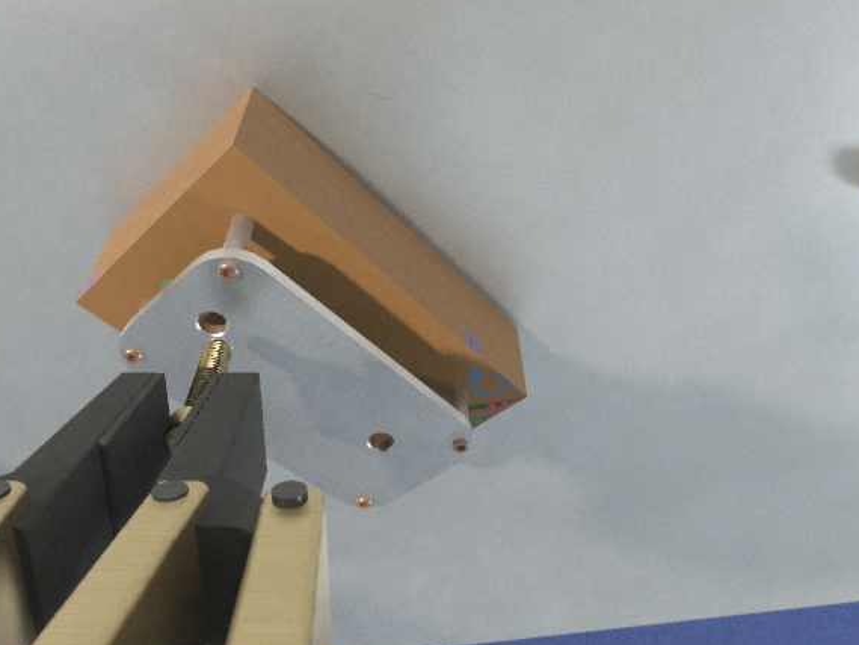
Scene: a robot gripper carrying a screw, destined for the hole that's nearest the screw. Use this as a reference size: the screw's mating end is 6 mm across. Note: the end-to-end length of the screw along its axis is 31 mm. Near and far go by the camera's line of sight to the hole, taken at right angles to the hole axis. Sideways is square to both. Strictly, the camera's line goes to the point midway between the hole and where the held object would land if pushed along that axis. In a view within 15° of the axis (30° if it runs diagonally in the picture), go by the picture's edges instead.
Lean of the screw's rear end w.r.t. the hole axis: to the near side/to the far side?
near side
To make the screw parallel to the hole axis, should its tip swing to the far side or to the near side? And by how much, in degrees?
8° to the near side
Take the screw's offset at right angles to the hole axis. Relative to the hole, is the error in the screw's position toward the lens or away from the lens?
Toward the lens
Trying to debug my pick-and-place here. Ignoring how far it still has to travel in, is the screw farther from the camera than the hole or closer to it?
Closer
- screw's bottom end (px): (218, 348)
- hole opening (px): (212, 324)
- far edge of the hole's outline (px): (209, 334)
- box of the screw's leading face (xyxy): [205, 337, 232, 359]
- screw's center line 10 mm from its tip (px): (210, 375)
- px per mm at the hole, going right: 4.6
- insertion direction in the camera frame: [0.00, -0.69, 0.73]
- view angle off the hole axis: 42°
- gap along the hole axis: 8 mm
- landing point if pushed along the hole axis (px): (225, 324)
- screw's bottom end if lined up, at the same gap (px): (205, 348)
